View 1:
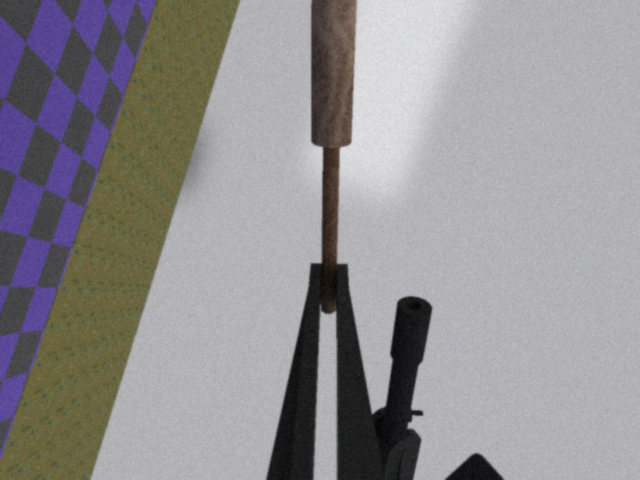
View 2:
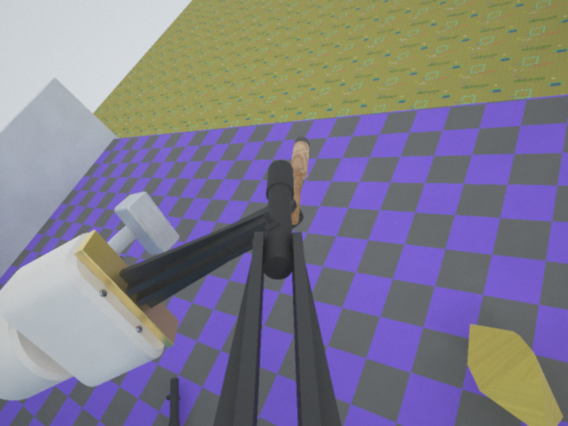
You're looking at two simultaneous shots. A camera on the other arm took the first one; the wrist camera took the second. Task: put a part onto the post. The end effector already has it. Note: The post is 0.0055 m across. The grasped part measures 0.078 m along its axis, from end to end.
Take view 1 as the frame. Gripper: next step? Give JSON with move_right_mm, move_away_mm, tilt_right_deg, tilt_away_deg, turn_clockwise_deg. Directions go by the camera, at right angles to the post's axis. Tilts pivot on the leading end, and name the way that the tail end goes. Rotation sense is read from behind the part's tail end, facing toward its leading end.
{"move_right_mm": -31.5, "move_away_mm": -12.9, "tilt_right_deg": 2, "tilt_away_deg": -3, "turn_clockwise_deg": 0}
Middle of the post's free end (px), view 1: (328, 311)
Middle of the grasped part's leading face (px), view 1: (414, 305)
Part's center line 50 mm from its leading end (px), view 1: (399, 401)
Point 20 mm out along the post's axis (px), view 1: (327, 357)
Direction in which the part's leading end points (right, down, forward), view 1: [0.04, -0.89, -0.46]
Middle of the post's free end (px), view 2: (293, 221)
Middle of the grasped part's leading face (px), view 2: (280, 171)
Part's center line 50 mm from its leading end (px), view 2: (279, 224)
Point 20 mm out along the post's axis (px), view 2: (291, 242)
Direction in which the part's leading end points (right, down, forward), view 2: [0.01, -0.54, 0.84]
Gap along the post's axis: 2.2 mm
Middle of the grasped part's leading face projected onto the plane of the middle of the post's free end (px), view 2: (280, 169)
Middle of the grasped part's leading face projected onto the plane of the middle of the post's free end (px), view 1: (415, 300)
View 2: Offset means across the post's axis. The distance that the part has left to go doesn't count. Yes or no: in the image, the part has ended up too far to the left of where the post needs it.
Yes
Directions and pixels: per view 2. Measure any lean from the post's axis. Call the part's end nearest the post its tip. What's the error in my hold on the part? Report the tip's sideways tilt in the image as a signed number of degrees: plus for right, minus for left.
-4°
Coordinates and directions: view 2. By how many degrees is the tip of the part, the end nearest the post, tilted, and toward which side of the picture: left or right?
4° to the left
